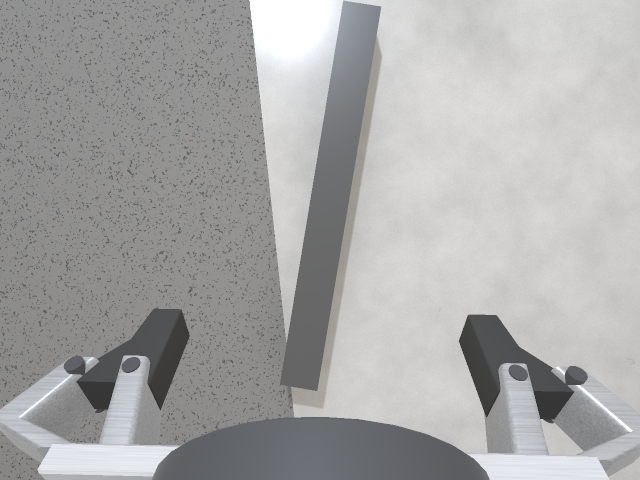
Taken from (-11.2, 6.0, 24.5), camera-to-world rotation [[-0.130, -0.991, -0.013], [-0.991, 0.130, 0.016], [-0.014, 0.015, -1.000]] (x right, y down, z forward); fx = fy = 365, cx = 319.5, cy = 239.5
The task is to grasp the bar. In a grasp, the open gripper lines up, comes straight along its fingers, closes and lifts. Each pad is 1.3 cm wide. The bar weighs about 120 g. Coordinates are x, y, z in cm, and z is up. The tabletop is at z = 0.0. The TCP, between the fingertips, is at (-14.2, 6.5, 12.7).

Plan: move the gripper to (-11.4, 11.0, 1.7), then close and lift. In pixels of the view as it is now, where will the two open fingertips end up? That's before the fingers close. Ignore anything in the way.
(175, 247) and (318, 249)

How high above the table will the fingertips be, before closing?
1.7 cm

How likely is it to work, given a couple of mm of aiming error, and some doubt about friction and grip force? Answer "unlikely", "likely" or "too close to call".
unlikely

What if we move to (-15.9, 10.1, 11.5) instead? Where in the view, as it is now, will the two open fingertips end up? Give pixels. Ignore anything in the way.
(108, 373) and (355, 378)

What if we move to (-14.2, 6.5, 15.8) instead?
(137, 354) and (511, 362)

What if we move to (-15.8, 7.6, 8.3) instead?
(204, 339) and (404, 343)

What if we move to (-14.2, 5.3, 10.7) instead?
(236, 306) and (474, 311)

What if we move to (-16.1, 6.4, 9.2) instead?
(225, 347) and (439, 352)

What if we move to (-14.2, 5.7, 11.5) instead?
(220, 312) and (470, 316)

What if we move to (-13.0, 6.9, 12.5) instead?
(171, 289) and (441, 294)
